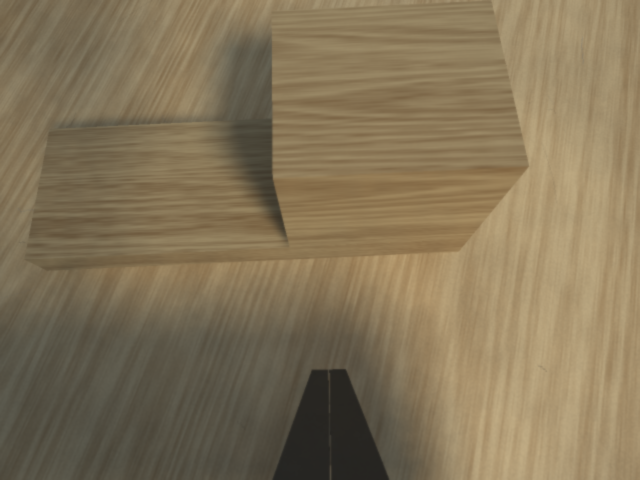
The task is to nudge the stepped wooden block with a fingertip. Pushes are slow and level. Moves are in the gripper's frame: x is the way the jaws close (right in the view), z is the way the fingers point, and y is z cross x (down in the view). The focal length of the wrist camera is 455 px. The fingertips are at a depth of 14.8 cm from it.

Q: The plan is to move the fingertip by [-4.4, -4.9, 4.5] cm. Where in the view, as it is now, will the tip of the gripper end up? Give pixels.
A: [208, 196]

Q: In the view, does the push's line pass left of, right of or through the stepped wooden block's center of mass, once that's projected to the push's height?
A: Left of it

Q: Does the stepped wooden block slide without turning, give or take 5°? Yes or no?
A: No

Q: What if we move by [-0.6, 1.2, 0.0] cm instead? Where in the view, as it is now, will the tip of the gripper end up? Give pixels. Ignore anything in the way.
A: [312, 407]

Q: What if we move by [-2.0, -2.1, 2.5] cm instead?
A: [271, 285]
